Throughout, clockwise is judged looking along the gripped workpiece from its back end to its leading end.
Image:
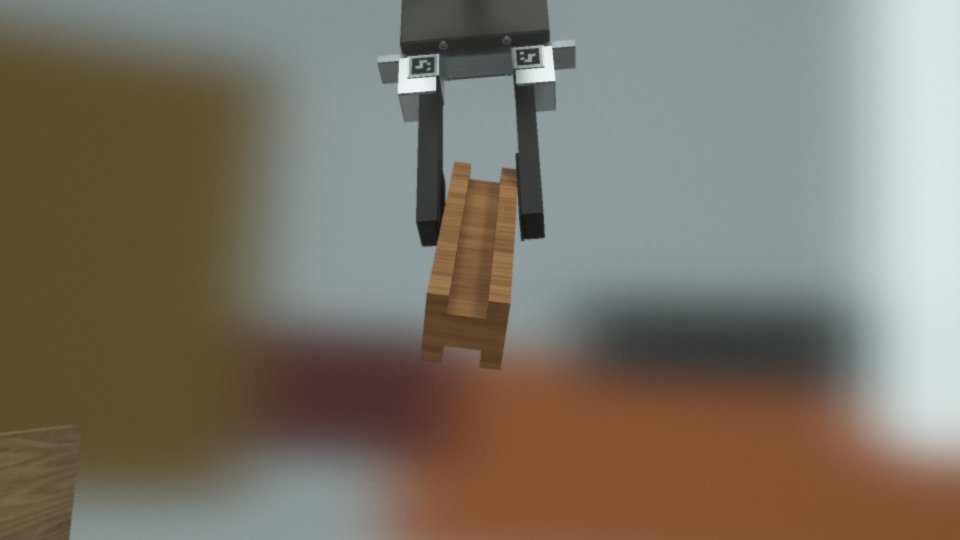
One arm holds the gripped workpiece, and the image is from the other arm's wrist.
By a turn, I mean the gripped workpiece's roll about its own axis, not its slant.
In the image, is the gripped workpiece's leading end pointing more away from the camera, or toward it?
Toward

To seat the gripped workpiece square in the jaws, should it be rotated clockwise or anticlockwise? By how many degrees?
Clockwise, 12°
